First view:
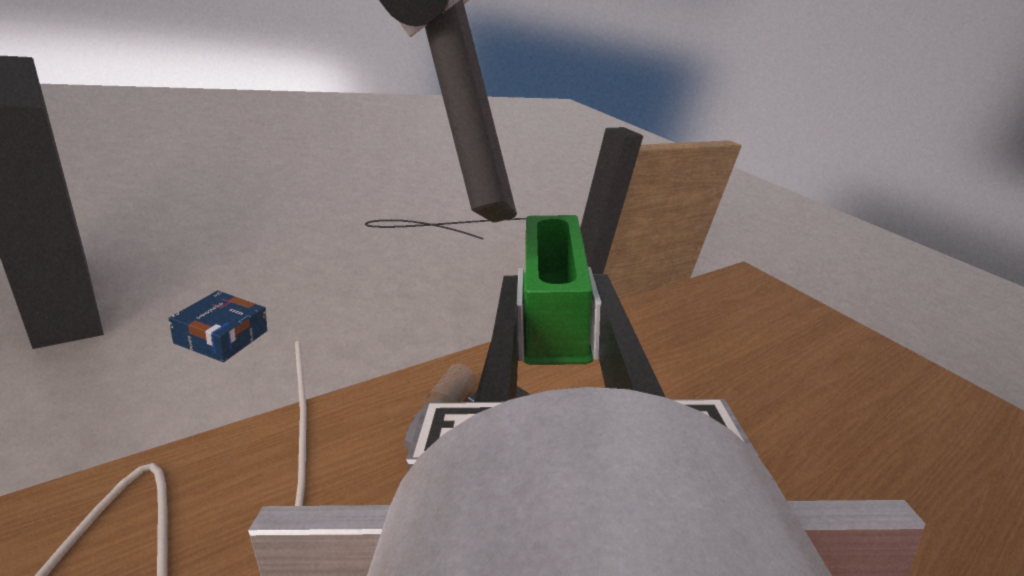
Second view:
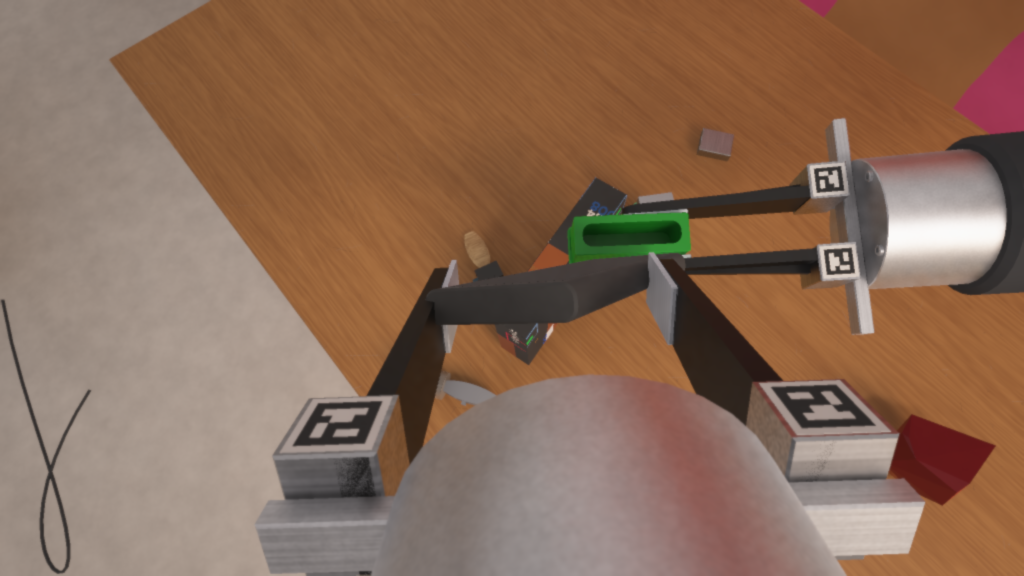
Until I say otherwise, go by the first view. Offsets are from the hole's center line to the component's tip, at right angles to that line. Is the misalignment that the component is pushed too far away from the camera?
Yes
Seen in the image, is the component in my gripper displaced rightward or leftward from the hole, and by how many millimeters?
Leftward, 18.5 mm
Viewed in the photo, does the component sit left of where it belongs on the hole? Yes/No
Yes
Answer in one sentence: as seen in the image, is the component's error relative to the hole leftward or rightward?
Its error is leftward.
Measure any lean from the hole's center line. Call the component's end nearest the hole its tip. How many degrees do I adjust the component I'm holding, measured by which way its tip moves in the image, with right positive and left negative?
-13°
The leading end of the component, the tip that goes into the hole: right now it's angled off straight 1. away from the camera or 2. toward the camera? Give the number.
2
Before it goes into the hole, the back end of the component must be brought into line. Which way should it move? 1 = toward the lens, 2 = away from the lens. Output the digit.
1
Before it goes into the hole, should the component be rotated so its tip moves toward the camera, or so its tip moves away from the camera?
It should be rotated so its tip moves away from the camera.
